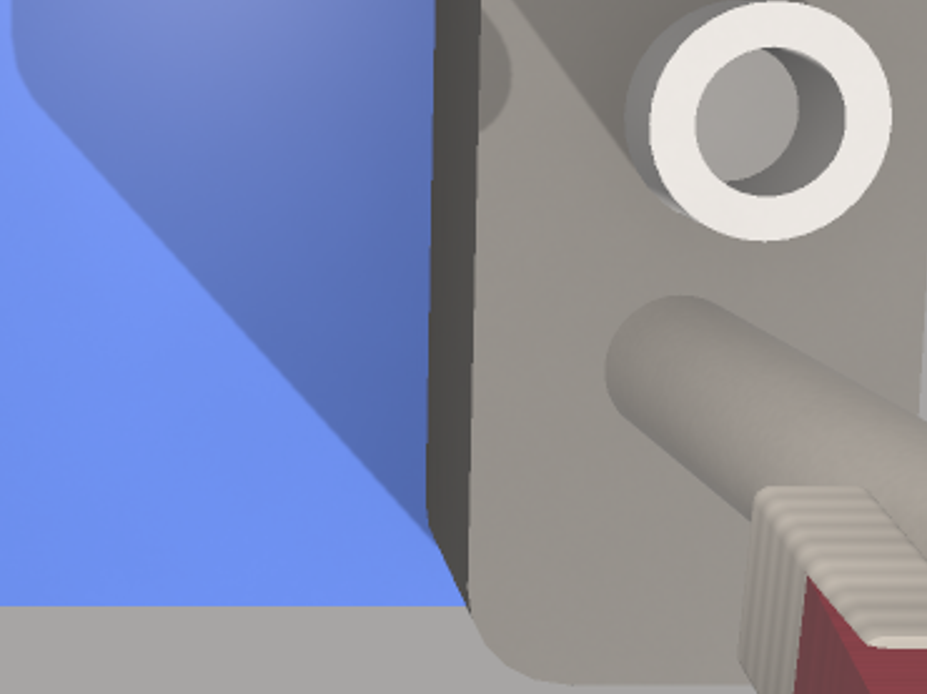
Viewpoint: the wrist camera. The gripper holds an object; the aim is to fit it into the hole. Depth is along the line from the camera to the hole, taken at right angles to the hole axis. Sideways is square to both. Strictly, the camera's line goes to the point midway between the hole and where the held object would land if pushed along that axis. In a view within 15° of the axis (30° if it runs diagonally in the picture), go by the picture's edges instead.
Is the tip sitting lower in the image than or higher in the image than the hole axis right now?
lower
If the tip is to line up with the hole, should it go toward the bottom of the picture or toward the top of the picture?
up
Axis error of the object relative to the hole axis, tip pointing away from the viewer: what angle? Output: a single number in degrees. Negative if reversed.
-5
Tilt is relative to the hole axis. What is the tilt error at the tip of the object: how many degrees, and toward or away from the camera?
5° toward the camera
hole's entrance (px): [770, 122]
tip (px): [676, 366]
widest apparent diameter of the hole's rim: 154 px
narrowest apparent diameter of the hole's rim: 145 px
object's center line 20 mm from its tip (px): [756, 421]
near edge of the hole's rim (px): [704, 89]
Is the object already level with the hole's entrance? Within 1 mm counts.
no
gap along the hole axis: 4.4 mm
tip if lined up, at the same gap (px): [785, 126]
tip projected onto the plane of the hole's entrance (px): [664, 357]
